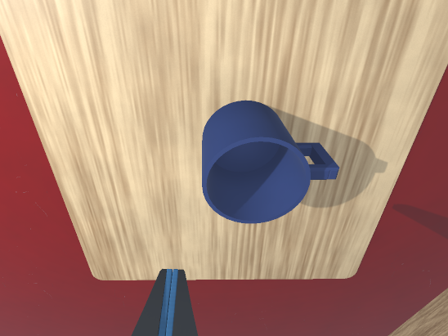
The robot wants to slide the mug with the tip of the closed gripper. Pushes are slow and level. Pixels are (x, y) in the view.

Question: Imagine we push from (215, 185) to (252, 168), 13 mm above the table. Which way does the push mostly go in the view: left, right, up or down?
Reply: right

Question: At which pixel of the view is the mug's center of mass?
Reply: (253, 155)

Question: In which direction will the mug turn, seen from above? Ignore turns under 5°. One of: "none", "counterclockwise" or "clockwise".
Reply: counterclockwise
